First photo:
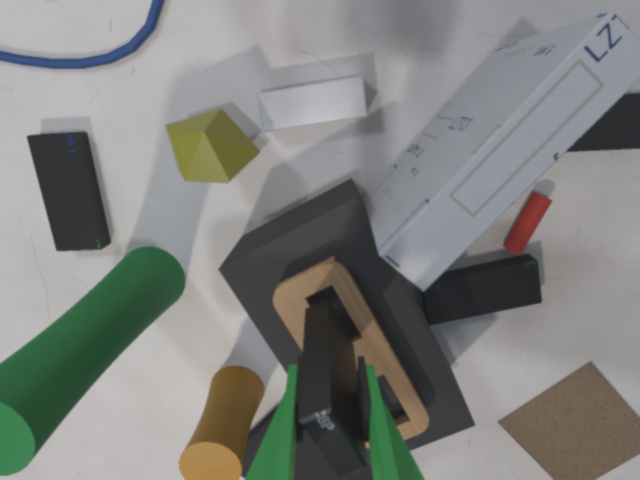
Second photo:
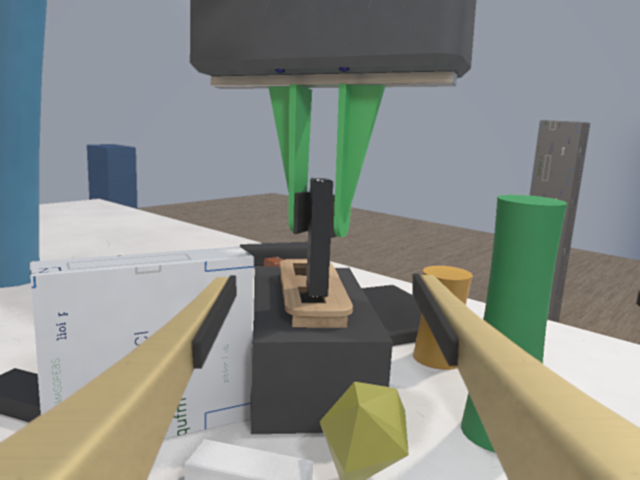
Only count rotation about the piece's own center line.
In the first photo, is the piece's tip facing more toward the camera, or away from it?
away
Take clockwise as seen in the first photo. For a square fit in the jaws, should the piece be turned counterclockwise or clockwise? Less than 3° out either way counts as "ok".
clockwise
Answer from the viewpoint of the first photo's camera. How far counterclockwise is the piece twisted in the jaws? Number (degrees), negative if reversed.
26.8
